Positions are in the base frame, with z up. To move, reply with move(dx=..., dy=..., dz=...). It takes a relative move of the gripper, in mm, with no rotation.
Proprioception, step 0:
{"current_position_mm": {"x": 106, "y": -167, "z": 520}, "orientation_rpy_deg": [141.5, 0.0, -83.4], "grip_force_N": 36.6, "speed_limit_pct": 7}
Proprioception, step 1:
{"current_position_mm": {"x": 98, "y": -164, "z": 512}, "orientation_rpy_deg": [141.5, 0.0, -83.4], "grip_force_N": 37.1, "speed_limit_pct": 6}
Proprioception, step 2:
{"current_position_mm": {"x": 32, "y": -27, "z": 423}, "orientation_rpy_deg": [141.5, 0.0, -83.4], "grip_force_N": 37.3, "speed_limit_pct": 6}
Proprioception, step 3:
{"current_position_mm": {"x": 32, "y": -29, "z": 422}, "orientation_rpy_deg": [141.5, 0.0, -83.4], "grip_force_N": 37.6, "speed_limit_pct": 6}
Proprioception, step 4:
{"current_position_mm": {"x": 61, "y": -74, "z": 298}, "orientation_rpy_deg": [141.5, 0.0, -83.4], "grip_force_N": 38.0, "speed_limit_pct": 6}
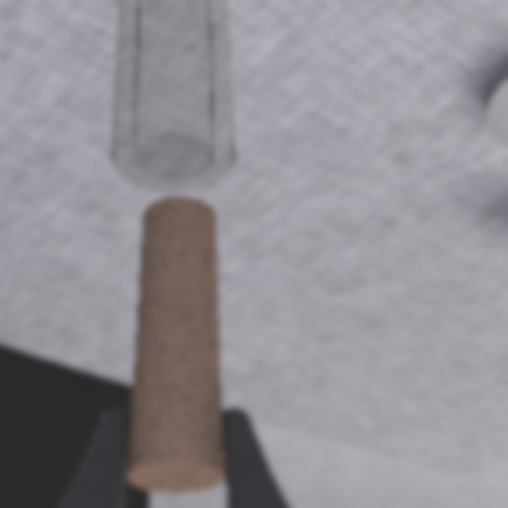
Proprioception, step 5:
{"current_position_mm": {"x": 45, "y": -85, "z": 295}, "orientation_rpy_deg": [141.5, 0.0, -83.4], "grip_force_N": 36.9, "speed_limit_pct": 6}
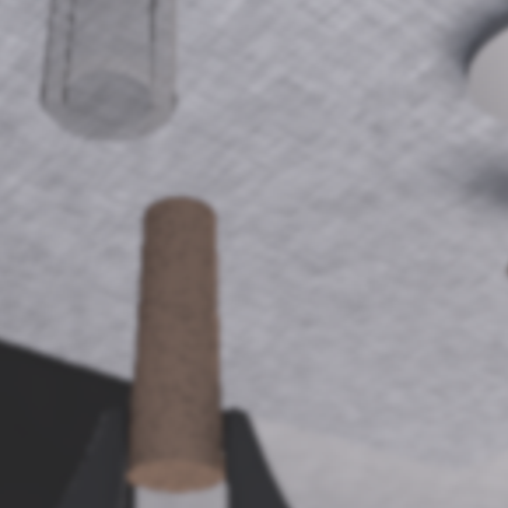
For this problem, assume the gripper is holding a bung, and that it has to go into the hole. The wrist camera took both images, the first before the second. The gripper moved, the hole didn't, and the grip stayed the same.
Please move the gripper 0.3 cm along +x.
move(dx=3, dy=0, dz=0)
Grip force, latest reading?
36.9 N
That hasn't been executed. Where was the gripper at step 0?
{"x": 106, "y": -167, "z": 520}
